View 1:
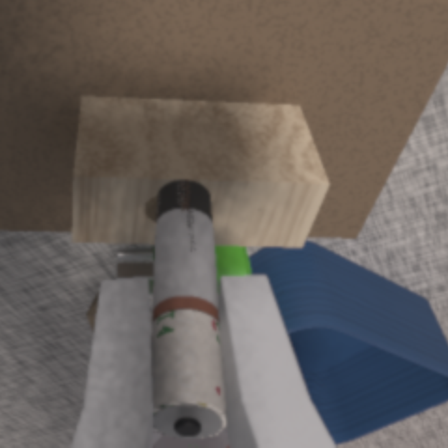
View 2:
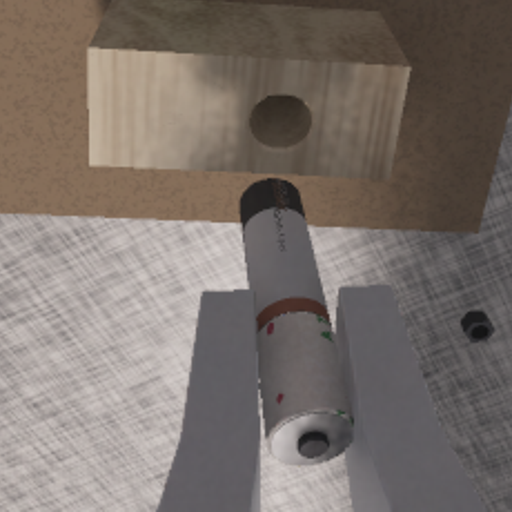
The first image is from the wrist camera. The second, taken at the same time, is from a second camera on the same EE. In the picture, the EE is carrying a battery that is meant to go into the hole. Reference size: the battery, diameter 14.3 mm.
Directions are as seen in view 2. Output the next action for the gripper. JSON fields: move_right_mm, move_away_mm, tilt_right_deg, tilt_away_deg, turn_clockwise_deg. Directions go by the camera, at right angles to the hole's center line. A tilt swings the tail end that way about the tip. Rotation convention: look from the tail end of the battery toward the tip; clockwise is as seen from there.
{"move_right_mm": 4.4, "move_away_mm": -15.7, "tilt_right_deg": -4, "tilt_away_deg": -4, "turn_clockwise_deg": 0}
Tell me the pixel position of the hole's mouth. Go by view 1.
(169, 210)
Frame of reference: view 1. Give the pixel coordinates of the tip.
(183, 197)
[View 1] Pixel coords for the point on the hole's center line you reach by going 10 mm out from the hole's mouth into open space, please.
(171, 243)
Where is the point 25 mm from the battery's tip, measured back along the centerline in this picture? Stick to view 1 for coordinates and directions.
(185, 289)
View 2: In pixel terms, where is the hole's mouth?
(280, 123)
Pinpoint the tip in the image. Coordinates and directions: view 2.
(269, 201)
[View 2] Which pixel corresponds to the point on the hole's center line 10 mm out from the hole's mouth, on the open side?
(284, 150)
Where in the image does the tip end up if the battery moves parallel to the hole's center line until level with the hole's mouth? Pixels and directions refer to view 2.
(268, 180)
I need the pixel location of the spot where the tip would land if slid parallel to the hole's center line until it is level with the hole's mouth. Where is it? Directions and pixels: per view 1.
(181, 174)
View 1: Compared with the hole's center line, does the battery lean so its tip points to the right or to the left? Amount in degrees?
4.1 degrees right
